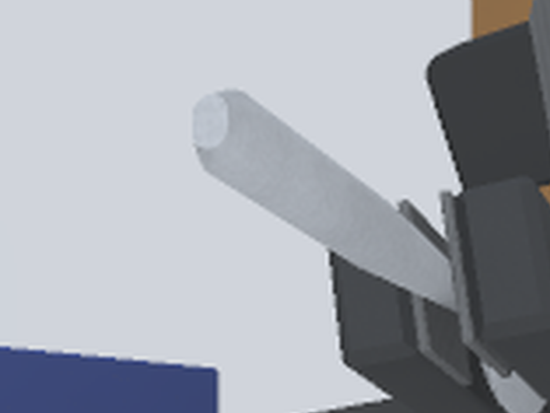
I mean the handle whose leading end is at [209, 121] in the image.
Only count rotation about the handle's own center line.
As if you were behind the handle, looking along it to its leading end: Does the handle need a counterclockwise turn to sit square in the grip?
No

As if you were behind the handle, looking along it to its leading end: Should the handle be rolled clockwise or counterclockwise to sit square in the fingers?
Clockwise

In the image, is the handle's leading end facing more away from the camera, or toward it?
Toward
